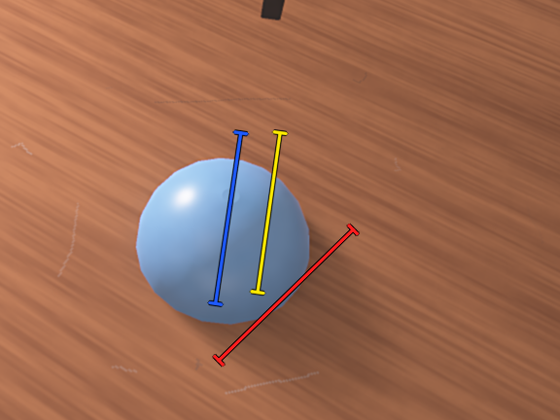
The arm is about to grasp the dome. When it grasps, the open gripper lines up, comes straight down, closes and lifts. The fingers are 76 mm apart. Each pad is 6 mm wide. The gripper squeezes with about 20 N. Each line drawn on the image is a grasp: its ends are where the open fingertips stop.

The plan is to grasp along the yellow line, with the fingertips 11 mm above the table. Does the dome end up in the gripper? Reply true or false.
false
